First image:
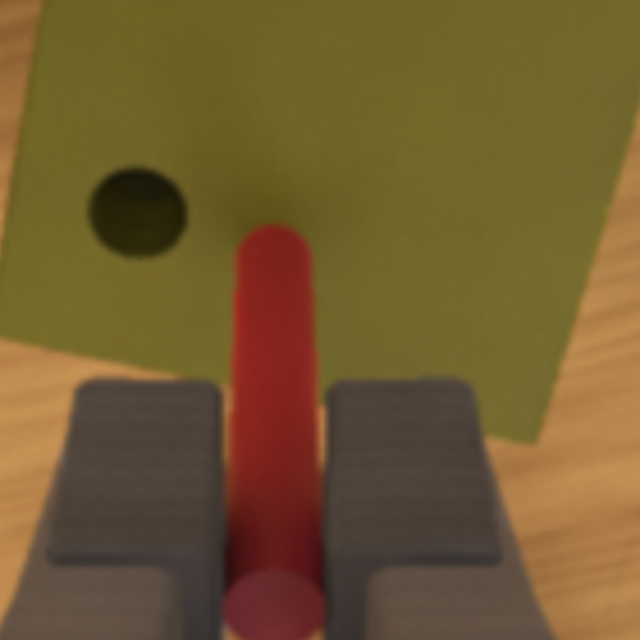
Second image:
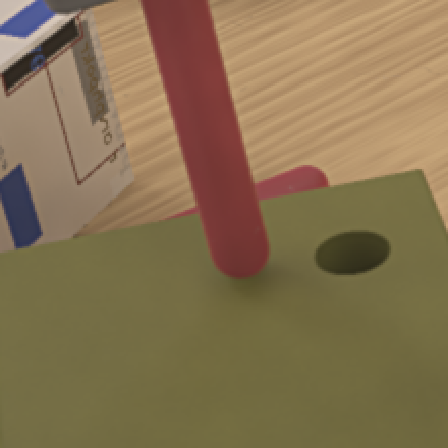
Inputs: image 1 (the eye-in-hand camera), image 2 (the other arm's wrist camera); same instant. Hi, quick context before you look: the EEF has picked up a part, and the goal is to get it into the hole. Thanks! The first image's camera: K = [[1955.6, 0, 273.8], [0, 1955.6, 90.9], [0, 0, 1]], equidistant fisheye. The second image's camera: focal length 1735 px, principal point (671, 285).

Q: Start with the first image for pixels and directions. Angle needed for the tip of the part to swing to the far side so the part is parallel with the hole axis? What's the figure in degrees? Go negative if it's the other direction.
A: 2
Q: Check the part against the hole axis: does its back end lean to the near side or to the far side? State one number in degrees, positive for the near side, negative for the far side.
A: -2
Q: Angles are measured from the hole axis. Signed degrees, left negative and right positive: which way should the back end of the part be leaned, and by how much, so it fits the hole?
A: -2°
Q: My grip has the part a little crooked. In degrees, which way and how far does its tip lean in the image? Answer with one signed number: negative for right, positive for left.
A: 2°
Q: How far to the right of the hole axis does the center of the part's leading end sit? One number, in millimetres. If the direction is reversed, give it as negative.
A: 13.0
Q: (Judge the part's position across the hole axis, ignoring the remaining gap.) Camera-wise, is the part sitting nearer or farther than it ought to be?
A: farther
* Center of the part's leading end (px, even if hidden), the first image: (274, 245)
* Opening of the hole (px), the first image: (137, 213)
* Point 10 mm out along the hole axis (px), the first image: (126, 260)
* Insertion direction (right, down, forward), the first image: [0.03, -0.35, 0.93]
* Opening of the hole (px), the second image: (352, 252)
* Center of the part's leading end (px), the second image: (246, 272)
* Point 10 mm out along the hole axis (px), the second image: (341, 185)
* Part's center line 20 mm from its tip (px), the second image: (208, 131)
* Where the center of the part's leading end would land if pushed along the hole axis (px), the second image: (246, 273)
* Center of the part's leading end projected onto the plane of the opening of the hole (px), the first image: (274, 244)
